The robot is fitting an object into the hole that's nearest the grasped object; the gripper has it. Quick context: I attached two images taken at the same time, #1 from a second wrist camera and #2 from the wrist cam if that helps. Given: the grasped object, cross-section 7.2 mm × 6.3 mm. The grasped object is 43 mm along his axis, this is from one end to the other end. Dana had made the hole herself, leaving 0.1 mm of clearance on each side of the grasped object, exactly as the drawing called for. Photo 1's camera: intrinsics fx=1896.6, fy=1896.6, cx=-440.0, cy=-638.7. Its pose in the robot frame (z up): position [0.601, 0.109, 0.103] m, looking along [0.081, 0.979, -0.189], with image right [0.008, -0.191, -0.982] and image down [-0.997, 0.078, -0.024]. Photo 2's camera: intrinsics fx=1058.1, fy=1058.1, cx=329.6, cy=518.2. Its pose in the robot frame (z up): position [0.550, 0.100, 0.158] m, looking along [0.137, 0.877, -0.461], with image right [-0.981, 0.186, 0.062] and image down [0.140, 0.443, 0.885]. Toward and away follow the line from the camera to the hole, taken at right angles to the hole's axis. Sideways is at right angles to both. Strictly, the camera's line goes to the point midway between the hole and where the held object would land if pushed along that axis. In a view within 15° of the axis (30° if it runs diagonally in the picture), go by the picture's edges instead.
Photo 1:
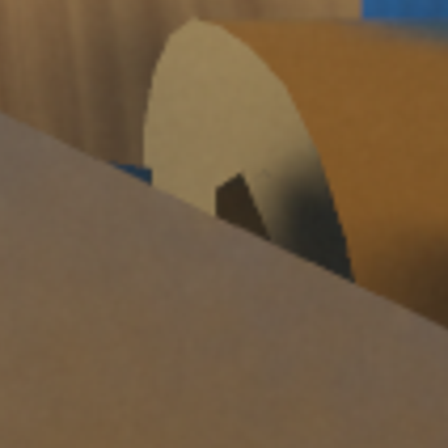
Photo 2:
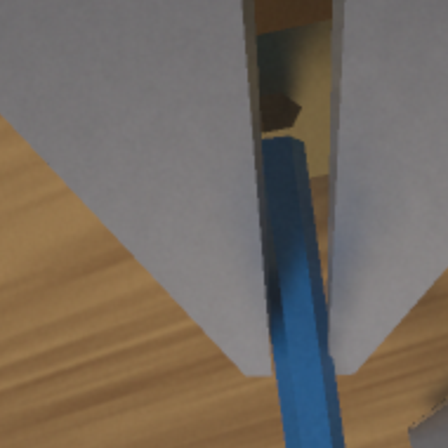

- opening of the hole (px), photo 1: [243, 257]
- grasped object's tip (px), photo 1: [150, 242]
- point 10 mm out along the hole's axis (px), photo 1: [23, 258]
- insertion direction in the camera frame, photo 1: [1.00, 0.01, 0.03]
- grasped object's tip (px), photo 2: [274, 145]
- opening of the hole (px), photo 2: [272, 113]
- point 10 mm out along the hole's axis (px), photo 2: [278, 182]
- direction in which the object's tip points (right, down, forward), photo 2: [-0.13, -0.99, -0.03]
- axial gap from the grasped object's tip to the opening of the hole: 3.8 mm
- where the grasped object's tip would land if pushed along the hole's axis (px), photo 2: [272, 119]
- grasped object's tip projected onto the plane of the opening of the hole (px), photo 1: [233, 242]
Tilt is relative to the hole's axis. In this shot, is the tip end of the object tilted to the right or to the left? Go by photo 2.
It's tilted to the left.
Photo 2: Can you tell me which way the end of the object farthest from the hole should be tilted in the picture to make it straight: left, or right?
Left
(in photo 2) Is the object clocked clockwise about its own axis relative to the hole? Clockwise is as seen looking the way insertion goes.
yes
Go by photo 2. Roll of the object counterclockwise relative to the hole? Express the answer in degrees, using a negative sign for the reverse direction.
-11
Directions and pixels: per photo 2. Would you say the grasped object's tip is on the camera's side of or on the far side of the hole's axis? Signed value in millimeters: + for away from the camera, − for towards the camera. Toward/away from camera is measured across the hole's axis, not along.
1.2
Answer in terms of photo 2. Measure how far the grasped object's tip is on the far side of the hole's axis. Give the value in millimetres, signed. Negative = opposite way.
1.2
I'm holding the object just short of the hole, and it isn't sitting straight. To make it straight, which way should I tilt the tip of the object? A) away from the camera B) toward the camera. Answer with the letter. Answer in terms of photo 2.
A
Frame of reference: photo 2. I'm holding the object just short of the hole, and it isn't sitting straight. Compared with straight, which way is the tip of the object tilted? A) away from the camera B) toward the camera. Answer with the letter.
B
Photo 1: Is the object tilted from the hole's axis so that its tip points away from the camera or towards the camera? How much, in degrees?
towards, 19°
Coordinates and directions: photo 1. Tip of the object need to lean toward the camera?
No
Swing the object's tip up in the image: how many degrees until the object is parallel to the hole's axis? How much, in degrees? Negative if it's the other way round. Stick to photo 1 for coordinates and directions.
8
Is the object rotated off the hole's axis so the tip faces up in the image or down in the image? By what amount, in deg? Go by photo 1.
down, 8°
